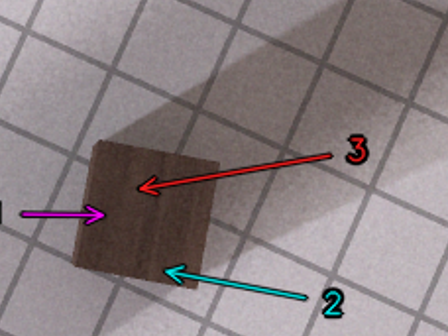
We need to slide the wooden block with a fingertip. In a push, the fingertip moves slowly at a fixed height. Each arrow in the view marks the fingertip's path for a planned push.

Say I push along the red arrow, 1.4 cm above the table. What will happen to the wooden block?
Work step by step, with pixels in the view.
The push goes from (330, 155) to (140, 188).
In the view, it goes mostly left.
The center of mass is at (142, 214).
The push's line passes above the center of mass.
Pushing left, above the center of mass, turns it counterclockwise.
Answer: It slides, and turns counterclockwise by about 40° (seen from above).
